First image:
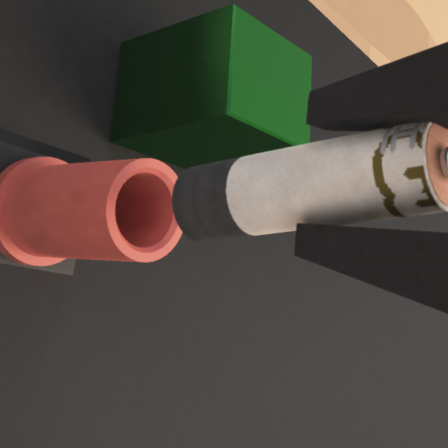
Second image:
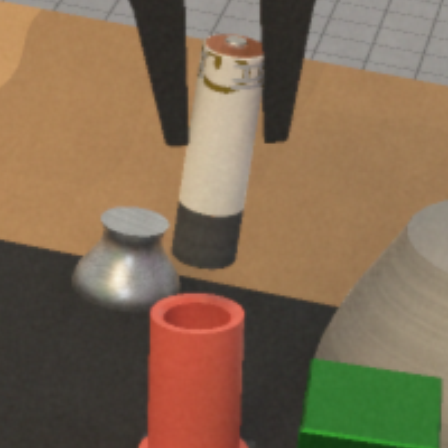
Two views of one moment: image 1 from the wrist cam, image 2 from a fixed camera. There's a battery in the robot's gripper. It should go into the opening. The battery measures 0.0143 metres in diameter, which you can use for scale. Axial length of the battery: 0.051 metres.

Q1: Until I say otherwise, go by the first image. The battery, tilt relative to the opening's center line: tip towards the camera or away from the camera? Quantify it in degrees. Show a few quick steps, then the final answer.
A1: If it were straight, the battery would be seen about 45° from end-on
It's seen about 47° from end-on
Its rear end leans 47 - 45 = 2° away from the camera, so its tip points towards the camera
Final answer: 2° towards

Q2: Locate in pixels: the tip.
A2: (198, 204)

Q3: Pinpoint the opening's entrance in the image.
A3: (148, 209)

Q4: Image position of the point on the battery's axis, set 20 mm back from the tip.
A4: (283, 190)

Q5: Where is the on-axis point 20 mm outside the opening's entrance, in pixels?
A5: (224, 209)

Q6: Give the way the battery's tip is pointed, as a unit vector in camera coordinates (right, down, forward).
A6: [-0.84, 0.16, 0.52]

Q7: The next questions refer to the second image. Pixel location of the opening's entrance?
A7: (197, 313)

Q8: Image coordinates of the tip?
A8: (203, 256)

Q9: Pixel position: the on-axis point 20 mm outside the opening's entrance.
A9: (199, 229)

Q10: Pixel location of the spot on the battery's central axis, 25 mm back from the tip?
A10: (219, 152)

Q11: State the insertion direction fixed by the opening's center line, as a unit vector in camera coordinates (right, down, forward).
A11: [-0.05, 0.95, 0.31]

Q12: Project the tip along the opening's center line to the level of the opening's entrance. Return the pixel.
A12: (201, 312)

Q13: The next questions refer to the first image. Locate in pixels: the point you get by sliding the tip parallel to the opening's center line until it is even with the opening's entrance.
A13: (148, 205)
